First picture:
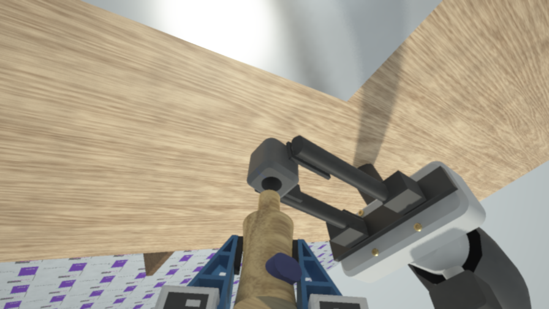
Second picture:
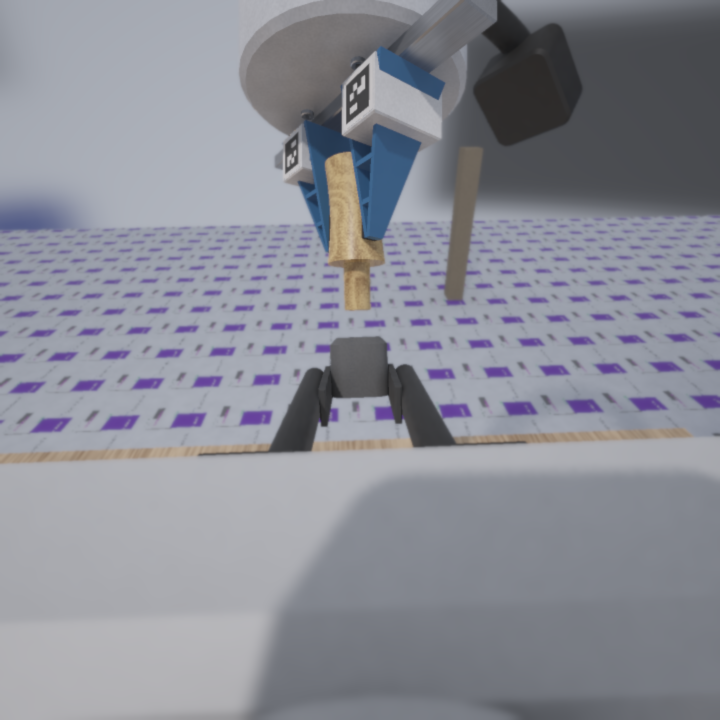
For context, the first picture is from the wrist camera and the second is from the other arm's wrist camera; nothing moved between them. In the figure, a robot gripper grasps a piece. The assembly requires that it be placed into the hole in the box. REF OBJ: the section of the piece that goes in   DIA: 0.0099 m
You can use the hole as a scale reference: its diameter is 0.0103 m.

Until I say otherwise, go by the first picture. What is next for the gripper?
Move the piece 0.7 mm to the right and 1.3 mm further from the camera. Then slide it straight in.
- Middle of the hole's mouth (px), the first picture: (271, 184)
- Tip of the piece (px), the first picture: (269, 197)
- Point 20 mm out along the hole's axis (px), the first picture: (269, 215)
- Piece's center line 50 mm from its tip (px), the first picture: (265, 304)
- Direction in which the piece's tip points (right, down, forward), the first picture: [0.01, -0.61, 0.79]
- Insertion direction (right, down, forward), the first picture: [0.04, -0.61, 0.79]
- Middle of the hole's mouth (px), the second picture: (356, 337)
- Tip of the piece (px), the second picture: (357, 310)
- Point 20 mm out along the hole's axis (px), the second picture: (354, 283)
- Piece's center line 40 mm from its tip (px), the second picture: (355, 200)
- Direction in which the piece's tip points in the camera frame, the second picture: [0.02, 1.00, 0.08]
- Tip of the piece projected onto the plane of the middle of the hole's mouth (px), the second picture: (358, 336)
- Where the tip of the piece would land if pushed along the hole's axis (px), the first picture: (270, 182)

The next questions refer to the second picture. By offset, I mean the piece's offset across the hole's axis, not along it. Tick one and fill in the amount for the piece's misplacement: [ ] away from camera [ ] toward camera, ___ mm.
Away from camera, 1.3 mm

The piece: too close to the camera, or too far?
Too far
